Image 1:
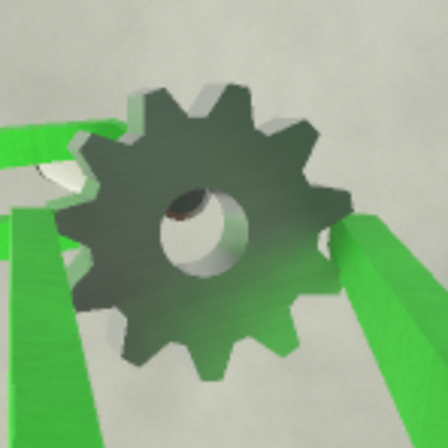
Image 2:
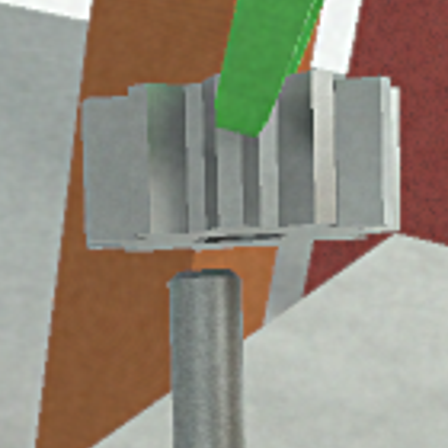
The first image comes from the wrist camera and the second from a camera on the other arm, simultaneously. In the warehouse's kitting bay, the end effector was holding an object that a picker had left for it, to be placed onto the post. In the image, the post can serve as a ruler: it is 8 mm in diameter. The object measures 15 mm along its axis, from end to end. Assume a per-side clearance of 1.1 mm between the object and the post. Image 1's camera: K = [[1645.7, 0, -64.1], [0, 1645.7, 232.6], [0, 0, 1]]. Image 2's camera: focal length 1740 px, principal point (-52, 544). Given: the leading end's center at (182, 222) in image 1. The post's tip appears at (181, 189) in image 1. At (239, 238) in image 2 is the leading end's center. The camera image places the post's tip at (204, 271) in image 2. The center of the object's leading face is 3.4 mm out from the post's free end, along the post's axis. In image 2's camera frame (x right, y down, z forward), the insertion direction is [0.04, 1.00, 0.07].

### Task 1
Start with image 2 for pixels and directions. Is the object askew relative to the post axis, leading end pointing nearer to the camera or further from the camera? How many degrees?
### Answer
Further, 1.7 deg
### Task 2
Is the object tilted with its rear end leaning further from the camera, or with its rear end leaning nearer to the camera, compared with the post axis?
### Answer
Nearer
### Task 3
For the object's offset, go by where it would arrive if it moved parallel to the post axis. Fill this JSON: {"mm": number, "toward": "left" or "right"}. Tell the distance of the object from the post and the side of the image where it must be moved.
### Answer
{"mm": 3.9, "toward": "left"}
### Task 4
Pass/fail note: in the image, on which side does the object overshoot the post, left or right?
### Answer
Right
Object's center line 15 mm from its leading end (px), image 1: (204, 232)
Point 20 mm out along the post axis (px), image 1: (215, 199)
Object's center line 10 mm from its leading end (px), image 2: (237, 146)
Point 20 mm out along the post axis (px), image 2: (199, 89)
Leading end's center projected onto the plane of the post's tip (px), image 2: (240, 269)
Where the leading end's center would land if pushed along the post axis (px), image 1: (177, 220)
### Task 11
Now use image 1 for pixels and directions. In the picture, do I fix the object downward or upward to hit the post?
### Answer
Fix it upward in the picture.
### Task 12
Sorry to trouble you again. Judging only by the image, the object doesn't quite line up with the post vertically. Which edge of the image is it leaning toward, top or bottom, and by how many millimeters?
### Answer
Bottom, 3.9 mm
